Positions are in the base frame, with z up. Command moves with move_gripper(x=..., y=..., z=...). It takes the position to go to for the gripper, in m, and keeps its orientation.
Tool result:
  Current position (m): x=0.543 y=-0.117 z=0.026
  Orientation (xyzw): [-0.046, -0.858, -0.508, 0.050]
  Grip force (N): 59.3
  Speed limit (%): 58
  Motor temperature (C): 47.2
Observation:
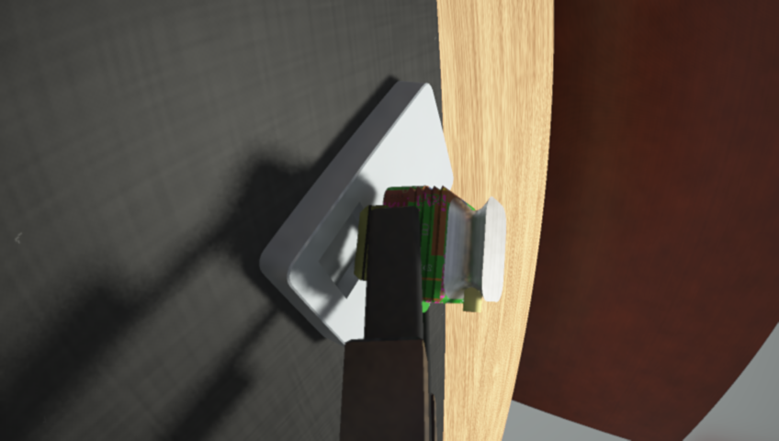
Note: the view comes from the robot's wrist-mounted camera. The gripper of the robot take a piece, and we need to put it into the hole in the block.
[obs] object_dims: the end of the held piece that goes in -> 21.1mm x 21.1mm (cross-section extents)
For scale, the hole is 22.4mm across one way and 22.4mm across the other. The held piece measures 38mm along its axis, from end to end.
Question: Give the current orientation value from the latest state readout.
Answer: [-0.046, -0.858, -0.508, 0.050]
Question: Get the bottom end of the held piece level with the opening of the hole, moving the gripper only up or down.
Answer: move_gripper(x=0.543, y=-0.117, z=0.021)
